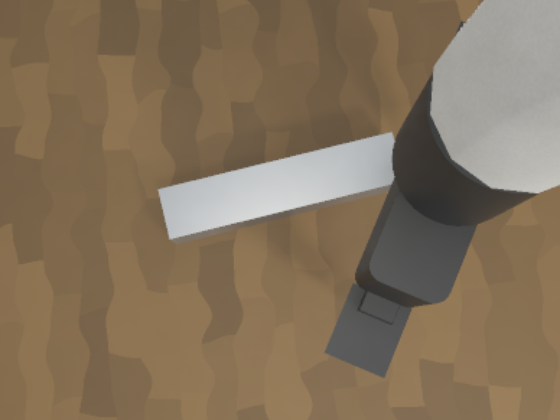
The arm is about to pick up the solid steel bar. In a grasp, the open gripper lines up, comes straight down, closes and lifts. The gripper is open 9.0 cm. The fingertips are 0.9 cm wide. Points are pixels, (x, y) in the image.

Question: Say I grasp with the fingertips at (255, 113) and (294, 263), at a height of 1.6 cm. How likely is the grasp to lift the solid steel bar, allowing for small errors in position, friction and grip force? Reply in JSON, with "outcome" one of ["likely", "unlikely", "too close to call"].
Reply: {"outcome": "too close to call"}
